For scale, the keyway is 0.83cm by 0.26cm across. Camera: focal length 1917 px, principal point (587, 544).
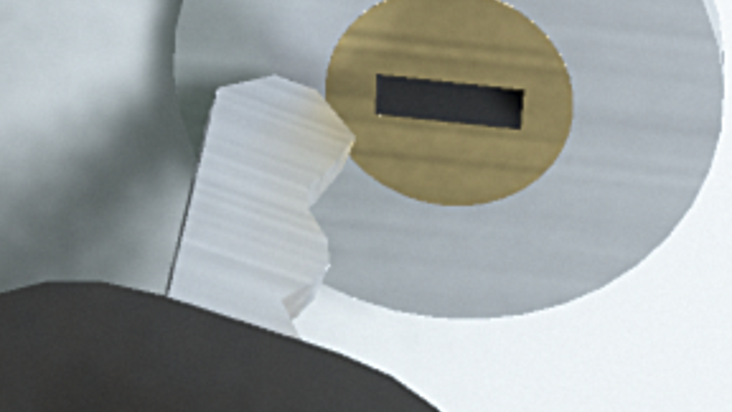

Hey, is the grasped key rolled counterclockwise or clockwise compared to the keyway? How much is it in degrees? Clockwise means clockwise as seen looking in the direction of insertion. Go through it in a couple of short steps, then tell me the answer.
Across its tip, its midline runs from (268, 91) to (310, 106)
Matched to the keyway, that would run from (267, 97) to (311, 101)
So it's rolled about 18° clockwise
Final answer: clockwise, 18°

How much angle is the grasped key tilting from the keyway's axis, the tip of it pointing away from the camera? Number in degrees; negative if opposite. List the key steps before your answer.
If it were straight, the grasped key would be seen about 33° from end-on
It's seen about 34° from end-on
Its back end leans 34 - 33 = 1° away from the camera, so its tip points towards the camera
Final answer: -1

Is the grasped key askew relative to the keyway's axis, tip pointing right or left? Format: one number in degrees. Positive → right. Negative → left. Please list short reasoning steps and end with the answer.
Tip at (289, 99)
20 mm back along its center line: (244, 333)
If it were straight, that would be at (228, 325)
The difference has a component of 16.9 px right
At about 21.34 px/mm, that's 16.9 / 21.34 = 0.8 mm
Its back end leans asin(0.8 / 20) = 2° that way, so its tip points left
Final answer: -2

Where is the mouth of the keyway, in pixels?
(449, 101)

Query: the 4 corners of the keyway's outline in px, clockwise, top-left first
(376, 73), (524, 89), (521, 130), (375, 114)

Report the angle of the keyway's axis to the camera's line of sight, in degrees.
32°

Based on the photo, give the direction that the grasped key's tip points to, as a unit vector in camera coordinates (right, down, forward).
[0.00, -0.72, 0.69]

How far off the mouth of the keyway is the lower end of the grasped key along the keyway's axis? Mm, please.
1.5 mm

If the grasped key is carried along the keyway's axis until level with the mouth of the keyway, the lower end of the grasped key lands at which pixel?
(293, 84)
